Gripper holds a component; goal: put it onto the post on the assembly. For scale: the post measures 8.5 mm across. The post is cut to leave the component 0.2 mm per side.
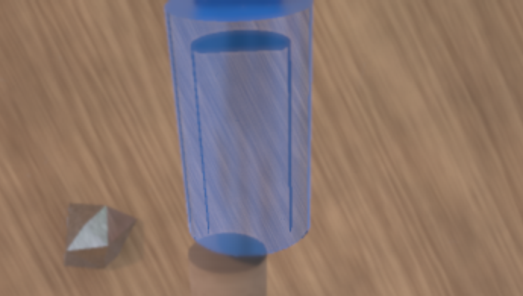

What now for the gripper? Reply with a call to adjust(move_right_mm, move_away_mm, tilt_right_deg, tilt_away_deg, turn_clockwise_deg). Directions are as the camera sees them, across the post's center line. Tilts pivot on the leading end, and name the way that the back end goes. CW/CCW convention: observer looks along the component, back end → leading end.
adjust(-2.4, -0.3, 2, -1, 0)
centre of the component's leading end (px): (249, 226)
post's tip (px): (227, 252)
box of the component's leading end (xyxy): [189, 199, 309, 257]
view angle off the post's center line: 59.3°
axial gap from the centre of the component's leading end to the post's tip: 2.9 mm
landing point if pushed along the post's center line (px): (250, 250)
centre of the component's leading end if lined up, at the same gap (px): (226, 228)
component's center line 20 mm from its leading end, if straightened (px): (247, 17)
